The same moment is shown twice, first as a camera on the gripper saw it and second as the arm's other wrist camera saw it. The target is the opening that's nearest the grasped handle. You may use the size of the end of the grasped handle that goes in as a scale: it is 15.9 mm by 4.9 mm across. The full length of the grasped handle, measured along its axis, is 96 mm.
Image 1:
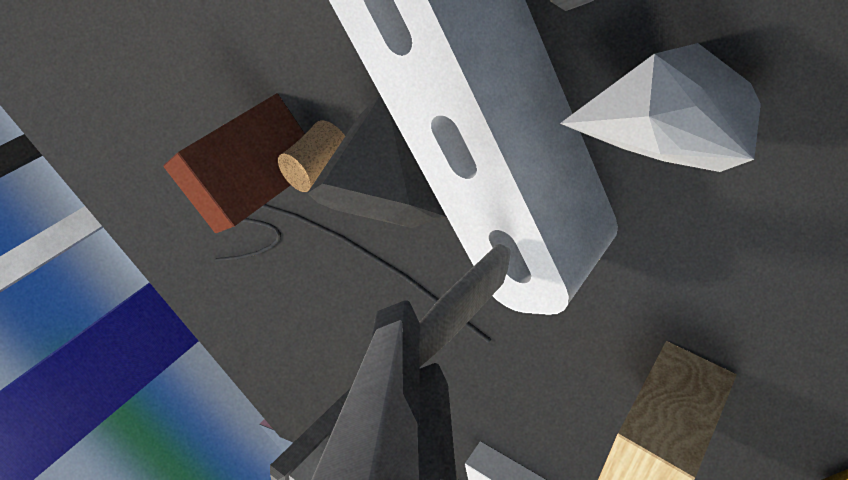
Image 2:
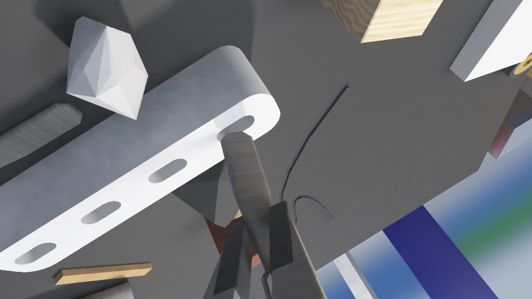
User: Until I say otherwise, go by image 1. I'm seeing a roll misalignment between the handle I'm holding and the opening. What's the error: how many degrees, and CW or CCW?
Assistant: 30.1° CW
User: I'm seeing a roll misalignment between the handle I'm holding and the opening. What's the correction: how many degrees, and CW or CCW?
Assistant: 30.1° CCW
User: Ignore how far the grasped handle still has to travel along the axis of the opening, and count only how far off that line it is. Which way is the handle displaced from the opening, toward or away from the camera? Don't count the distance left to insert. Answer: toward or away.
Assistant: toward
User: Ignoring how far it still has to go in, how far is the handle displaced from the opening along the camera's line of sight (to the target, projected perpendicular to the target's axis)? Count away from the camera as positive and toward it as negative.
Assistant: -2 mm
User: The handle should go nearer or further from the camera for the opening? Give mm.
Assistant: Further, 2 mm.
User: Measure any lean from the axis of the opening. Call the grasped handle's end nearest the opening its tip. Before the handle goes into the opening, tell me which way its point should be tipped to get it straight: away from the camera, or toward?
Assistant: Toward
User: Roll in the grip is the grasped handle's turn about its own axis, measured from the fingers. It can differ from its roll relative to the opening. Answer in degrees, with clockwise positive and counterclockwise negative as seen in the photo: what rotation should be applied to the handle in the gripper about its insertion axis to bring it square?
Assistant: -30.8°
